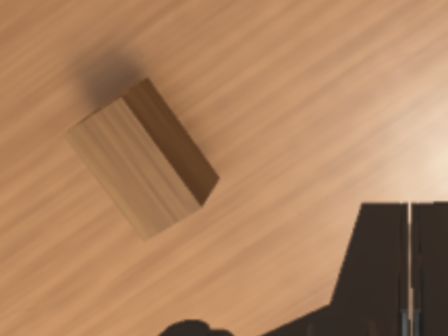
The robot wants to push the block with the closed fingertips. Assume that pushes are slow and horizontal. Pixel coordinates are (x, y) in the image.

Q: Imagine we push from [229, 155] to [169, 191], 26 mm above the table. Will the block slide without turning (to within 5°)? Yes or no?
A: No

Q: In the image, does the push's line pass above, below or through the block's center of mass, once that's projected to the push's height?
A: Below it

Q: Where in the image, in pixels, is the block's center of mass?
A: [146, 157]

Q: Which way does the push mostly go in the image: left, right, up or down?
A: left
